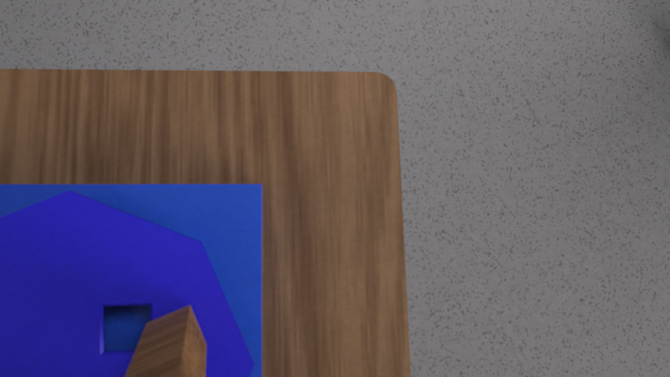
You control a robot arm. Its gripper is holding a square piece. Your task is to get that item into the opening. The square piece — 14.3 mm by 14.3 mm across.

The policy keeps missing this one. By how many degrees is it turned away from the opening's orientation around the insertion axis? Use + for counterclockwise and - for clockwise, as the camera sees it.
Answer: 21°
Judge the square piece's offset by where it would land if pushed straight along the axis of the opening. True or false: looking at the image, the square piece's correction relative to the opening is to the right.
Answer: False
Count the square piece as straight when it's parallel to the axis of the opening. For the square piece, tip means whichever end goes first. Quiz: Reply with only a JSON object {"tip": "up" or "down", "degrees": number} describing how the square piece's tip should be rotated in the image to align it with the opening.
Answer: {"tip": "down", "degrees": 2}
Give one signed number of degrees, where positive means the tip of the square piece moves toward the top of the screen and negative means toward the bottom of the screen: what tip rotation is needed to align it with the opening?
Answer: -2
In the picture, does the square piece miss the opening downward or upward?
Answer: It misses downward in the picture.
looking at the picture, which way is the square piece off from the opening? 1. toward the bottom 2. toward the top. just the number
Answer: 1
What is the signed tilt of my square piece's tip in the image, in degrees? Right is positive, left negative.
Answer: -7°
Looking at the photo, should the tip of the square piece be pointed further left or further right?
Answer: It should be pointed further right.
